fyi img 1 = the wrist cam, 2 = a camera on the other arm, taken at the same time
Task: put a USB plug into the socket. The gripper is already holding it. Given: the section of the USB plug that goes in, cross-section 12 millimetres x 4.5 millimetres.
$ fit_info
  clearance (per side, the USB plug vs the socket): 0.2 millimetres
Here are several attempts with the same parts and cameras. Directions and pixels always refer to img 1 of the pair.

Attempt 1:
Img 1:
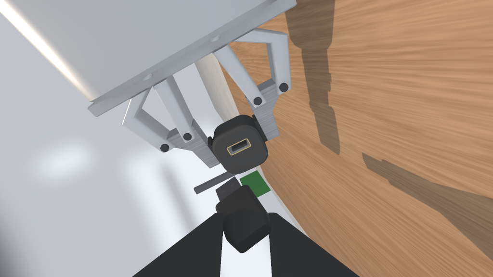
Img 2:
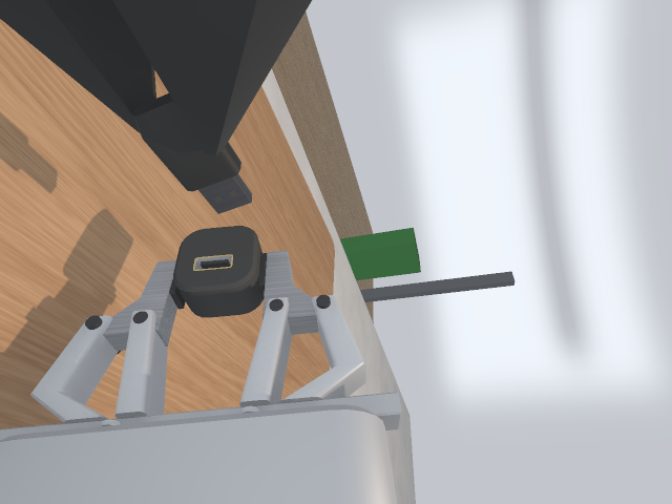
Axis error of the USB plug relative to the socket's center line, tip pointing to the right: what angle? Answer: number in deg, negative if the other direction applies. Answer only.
-15

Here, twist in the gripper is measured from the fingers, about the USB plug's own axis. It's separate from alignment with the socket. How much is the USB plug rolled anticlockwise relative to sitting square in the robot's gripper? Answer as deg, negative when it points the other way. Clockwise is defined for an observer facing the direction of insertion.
30

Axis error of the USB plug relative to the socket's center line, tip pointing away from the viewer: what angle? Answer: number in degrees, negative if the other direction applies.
7

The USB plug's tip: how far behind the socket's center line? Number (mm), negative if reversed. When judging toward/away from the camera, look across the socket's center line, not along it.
11.4

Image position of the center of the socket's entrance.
(238, 147)

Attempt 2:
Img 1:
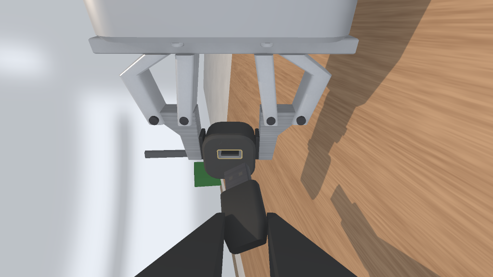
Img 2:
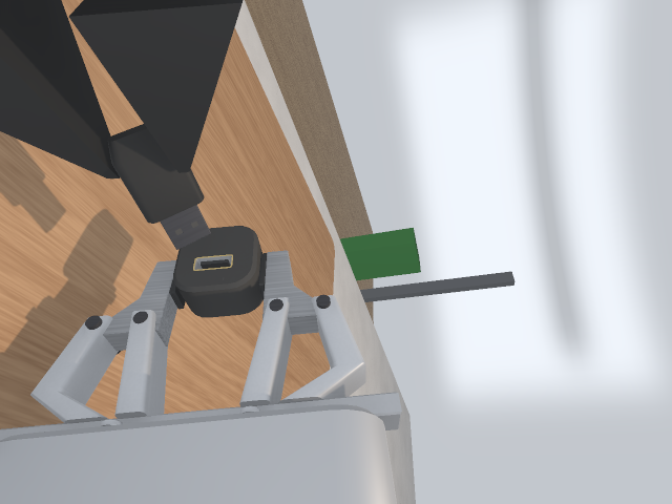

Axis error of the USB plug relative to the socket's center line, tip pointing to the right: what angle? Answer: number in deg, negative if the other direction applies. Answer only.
-9

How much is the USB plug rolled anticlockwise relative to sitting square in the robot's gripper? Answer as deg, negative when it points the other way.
28

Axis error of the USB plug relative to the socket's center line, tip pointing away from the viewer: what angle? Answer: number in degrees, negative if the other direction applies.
-11

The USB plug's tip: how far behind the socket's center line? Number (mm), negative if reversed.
1.6

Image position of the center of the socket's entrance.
(229, 154)

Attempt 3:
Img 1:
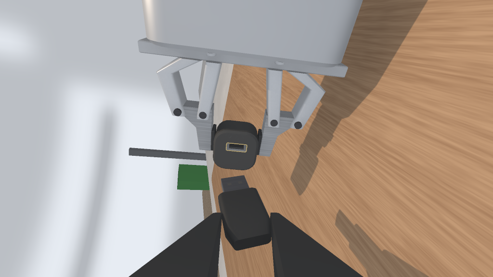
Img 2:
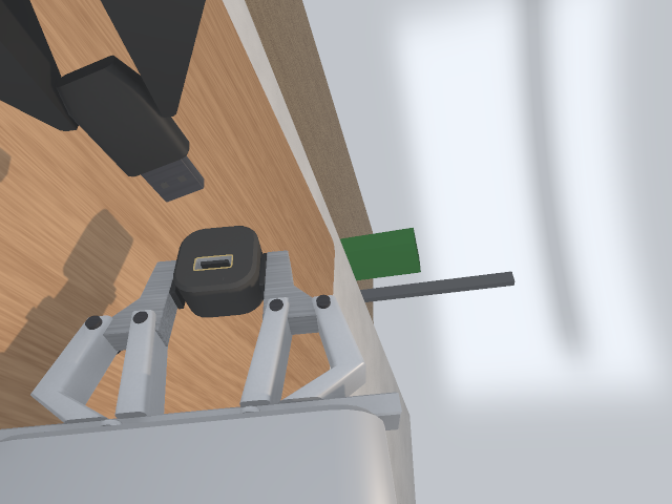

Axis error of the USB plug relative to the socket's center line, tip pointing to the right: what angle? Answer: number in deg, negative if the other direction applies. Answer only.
-14

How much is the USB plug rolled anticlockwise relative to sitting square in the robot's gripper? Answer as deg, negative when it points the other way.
0

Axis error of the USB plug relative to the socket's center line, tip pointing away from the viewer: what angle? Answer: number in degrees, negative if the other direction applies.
3

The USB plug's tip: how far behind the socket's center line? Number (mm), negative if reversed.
1.5

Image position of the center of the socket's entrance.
(236, 147)
